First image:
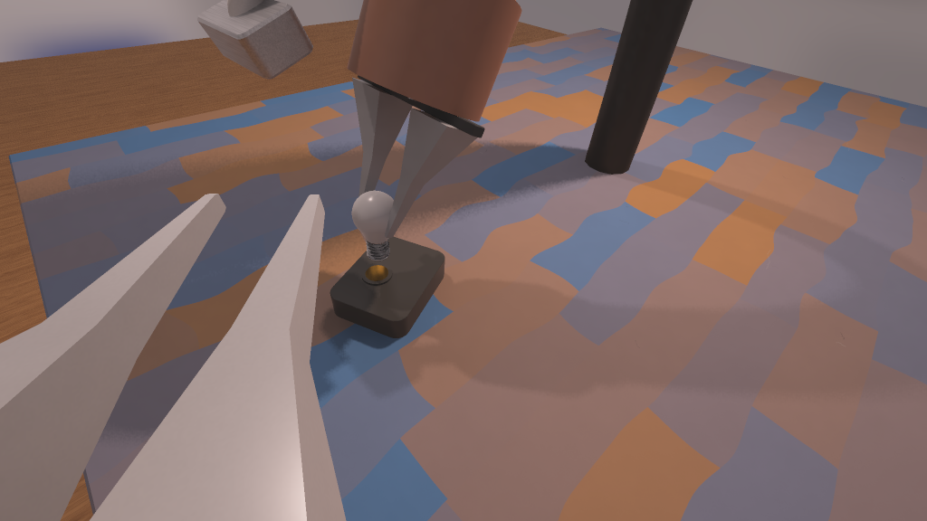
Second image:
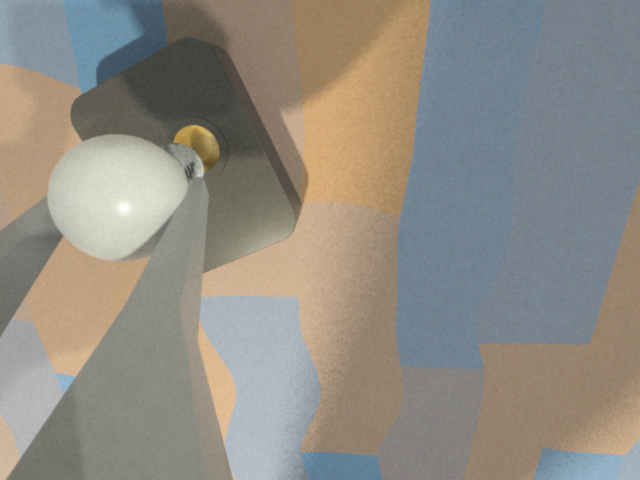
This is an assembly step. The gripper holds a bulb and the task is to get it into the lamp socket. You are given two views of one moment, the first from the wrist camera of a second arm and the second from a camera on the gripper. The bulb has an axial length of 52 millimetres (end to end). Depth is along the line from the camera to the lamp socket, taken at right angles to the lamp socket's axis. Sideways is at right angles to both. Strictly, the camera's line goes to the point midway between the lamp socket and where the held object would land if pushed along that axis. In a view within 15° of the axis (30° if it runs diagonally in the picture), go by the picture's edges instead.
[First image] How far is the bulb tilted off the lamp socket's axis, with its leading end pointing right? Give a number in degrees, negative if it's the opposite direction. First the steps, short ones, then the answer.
Leading end at (378, 254)
50 mm back along its center line: (374, 196)
If it were straight, that would be at (372, 198)
The difference has a component of 1.8 px right
At about 1.53 px/mm, that's 1.8 / 1.53 = 1.2 mm
Its tail end leans asin(1.2 / 50) = 1° that way, so its leading end points left
=> -1

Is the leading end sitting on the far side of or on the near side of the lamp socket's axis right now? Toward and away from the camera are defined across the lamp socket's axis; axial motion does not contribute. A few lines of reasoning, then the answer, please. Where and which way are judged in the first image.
The first image: leading end at (378, 254), lamp socket at (376, 273)
The second image: leading end at (180, 167), lamp socket at (196, 149)
Let g be the gap along the axis, d the offset away from the first image's camera, and s the offset to the right in the first image
s ≈ 2.7 mm
In the first image it looks 13.7 mm out along the axis: 0.72 g + 0.69 d = 13.7
In the second image it looks 7.2 mm out along the axis: 0.39 g - 0.59 d + 0.71 s = 7.2
Solving: g = 16.9 mm, d = 2.2 mm
=> Far side
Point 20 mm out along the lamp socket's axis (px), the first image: (374, 253)
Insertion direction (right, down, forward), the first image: [-0.05, 0.74, 0.67]
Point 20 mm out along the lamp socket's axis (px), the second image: (173, 158)
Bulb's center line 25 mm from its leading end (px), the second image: (146, 186)
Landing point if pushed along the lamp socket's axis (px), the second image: (198, 158)
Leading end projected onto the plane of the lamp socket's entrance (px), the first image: (380, 270)
